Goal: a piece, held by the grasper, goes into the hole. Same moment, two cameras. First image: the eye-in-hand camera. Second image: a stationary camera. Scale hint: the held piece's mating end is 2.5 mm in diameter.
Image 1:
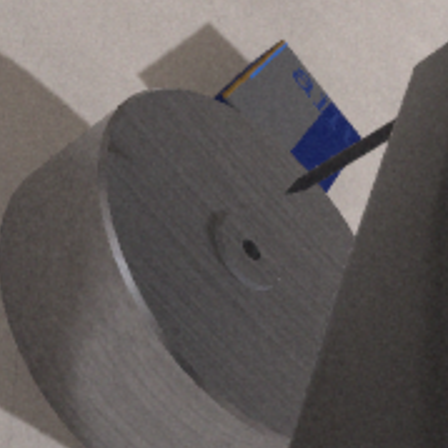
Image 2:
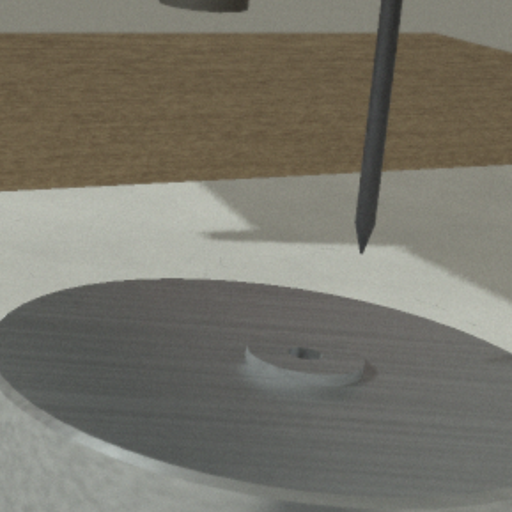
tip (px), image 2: (361, 253)
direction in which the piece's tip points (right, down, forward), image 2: [-0.06, 0.97, 0.24]
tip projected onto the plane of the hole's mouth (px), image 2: (343, 354)
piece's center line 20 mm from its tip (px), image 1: (375, 139)
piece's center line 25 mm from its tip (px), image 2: (386, 45)
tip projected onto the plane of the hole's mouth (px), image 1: (230, 230)
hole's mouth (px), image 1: (251, 249)
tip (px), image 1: (286, 193)
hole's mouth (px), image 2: (305, 353)
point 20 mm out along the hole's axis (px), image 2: (331, 197)
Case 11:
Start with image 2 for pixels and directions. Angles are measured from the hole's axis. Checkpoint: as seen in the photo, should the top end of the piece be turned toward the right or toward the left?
right
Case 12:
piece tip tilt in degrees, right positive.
3
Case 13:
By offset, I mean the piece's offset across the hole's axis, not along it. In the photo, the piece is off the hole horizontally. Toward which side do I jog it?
The left side
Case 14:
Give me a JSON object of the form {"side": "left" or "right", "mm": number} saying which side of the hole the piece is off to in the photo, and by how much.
{"side": "right", "mm": 4.6}
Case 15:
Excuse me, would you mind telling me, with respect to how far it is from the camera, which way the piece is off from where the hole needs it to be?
Too far from the camera
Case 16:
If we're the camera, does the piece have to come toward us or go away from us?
toward us
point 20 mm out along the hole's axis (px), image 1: (336, 193)
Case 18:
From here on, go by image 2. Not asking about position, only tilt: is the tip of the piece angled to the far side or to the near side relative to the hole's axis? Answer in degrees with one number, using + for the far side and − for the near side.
-5
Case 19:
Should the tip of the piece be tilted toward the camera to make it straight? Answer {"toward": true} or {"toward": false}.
{"toward": false}
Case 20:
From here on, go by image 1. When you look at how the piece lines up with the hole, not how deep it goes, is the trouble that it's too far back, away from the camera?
No
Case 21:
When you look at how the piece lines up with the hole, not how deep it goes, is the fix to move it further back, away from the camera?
Yes
